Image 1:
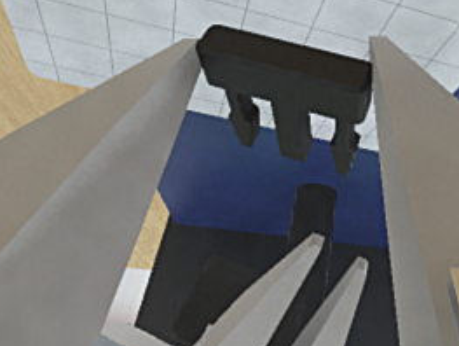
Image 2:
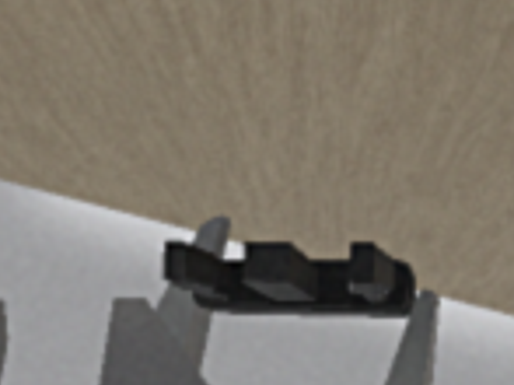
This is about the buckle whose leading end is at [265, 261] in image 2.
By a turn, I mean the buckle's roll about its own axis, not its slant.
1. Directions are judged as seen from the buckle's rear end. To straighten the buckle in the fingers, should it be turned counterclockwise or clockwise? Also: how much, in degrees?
19° counterclockwise
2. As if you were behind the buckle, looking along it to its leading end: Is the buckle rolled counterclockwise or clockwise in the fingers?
clockwise
